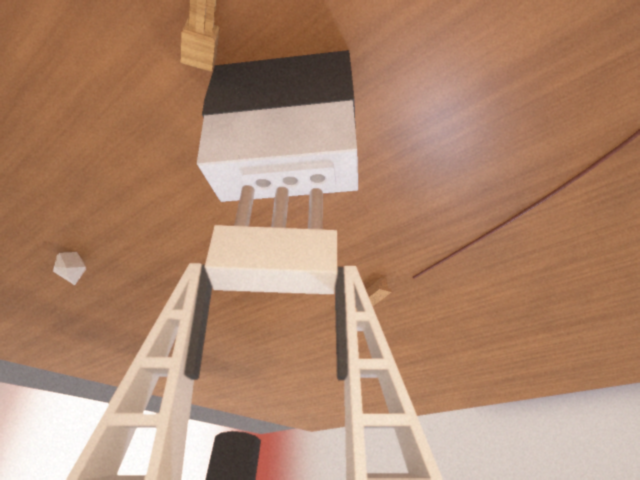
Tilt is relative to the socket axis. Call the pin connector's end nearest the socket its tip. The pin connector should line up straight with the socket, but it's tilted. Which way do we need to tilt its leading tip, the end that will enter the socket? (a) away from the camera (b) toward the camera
b
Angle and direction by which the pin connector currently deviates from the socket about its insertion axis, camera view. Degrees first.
9° clockwise
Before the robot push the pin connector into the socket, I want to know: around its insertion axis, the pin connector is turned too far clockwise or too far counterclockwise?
Too far clockwise
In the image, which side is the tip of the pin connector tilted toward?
Right
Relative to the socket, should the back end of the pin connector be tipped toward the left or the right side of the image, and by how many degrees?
Toward the right side, 3 degrees
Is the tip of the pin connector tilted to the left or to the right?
The tip is tilted to the right.
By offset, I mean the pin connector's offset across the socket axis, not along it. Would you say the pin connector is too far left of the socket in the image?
Yes
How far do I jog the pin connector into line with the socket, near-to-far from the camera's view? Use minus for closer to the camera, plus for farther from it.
+23 mm
